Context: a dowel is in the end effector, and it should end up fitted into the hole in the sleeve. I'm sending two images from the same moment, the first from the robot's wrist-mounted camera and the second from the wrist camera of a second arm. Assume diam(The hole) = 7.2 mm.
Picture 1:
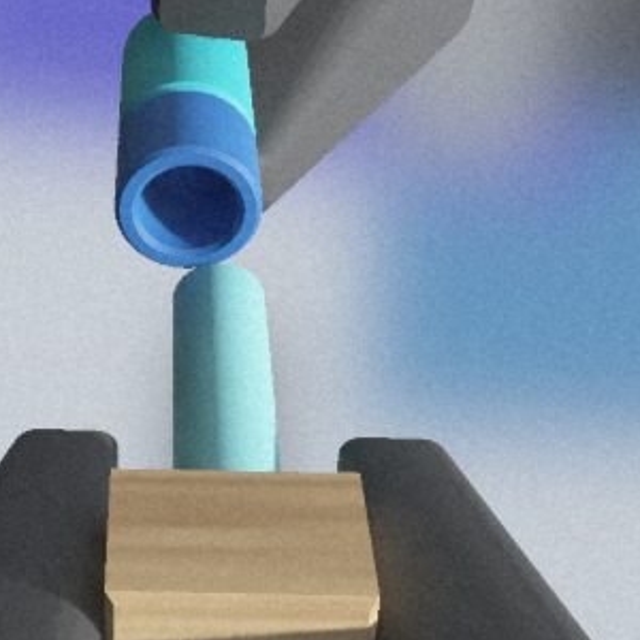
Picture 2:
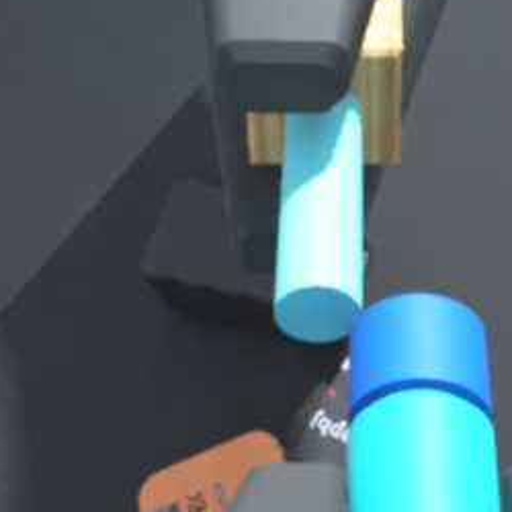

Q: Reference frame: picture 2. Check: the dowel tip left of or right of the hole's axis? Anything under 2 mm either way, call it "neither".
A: left
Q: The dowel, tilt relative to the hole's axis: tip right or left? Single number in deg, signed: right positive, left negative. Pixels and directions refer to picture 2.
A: +0.4
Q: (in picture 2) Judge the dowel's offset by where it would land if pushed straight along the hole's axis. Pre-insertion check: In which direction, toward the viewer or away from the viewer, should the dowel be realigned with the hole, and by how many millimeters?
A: Away from the viewer, 2.3 mm
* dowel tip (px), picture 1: (218, 300)
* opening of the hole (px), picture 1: (188, 211)
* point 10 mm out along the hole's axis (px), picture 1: (190, 300)
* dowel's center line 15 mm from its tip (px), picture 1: (225, 449)
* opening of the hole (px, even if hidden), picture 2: (416, 335)
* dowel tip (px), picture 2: (317, 314)
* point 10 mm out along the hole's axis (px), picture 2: (413, 240)
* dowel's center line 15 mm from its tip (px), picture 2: (321, 176)
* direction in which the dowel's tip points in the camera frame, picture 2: [0.01, 0.64, -0.77]
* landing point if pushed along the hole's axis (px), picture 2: (317, 315)
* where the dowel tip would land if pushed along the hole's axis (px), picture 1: (218, 298)
